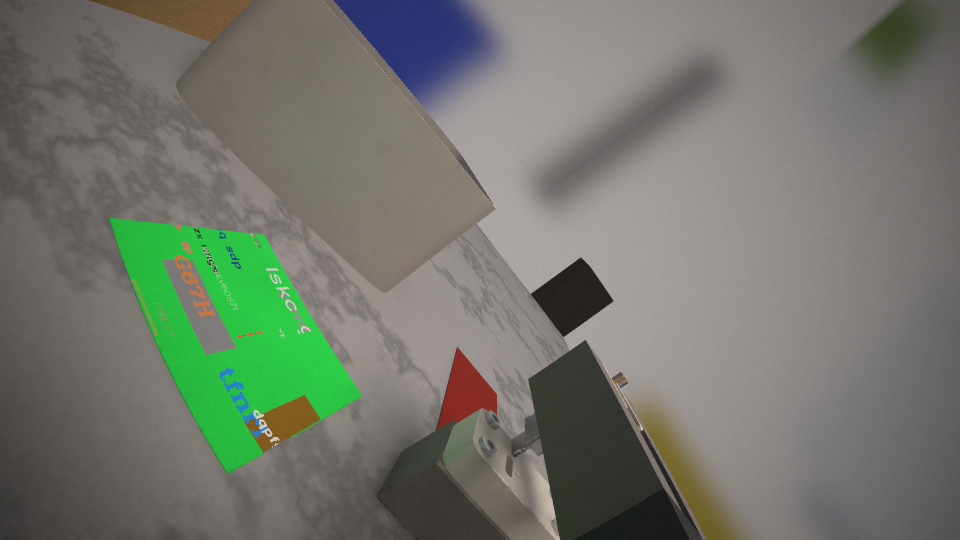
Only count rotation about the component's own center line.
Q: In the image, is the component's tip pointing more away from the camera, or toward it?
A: Away
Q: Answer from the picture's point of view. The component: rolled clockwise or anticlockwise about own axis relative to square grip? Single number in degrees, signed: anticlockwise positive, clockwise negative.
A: -3.7
